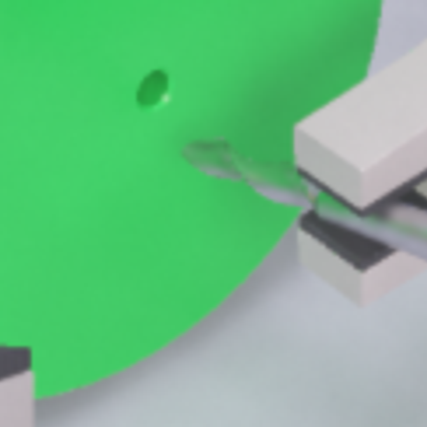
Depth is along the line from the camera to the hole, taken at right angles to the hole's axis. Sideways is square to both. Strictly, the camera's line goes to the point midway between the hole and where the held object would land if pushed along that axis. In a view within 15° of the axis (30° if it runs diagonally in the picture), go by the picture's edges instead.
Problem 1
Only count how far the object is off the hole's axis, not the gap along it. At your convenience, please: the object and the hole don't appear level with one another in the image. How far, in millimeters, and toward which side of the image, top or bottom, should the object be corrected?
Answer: Toward the top, 4.7 mm
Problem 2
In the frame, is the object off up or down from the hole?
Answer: down
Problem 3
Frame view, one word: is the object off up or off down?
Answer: down
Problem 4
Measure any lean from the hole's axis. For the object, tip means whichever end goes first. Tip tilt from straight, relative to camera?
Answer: 10° away from the camera.
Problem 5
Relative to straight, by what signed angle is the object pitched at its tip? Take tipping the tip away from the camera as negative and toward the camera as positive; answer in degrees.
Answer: -10°
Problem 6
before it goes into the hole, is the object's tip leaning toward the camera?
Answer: no
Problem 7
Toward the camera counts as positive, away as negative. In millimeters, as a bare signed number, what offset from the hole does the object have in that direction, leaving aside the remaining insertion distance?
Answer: -6.6
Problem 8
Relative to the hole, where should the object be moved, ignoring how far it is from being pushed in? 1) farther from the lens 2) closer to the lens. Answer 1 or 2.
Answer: 2
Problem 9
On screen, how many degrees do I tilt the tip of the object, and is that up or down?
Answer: 9°, up
